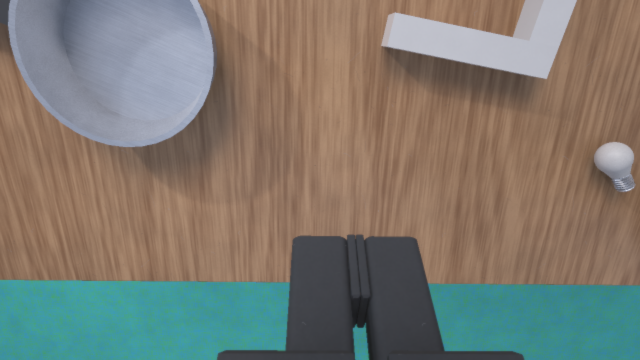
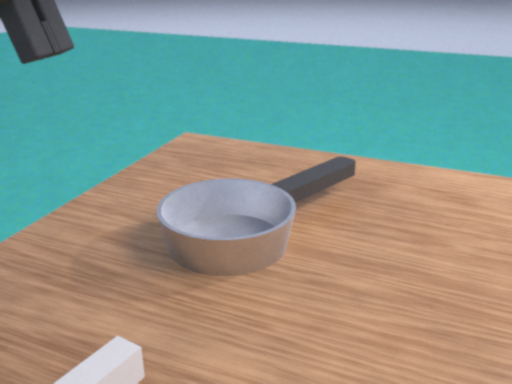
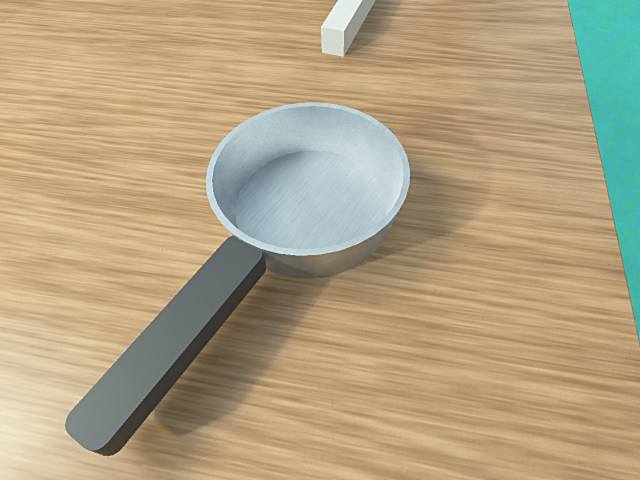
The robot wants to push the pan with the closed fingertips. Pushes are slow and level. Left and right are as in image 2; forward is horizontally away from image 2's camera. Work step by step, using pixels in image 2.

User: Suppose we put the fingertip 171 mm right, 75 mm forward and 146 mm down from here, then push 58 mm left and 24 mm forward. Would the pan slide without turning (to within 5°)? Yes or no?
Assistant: Center of mass: (237, 225)
Path: (331, 225) to (256, 211)
Looking along the push, its line passes 1 mm right of the center of mass.
That leaves almost no lever to turn it.
Answer: Yes
